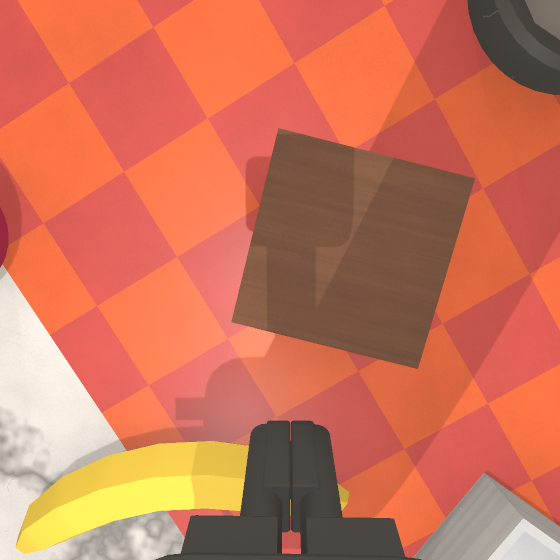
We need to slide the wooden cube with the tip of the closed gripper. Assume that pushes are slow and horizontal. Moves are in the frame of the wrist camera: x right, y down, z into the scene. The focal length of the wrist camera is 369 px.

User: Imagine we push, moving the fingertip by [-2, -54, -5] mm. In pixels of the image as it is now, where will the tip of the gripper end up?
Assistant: [283, 293]

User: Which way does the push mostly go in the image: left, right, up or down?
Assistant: up

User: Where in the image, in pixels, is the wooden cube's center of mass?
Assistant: [336, 250]

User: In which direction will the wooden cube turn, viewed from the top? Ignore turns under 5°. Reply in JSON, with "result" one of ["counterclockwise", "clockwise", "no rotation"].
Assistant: {"result": "clockwise"}
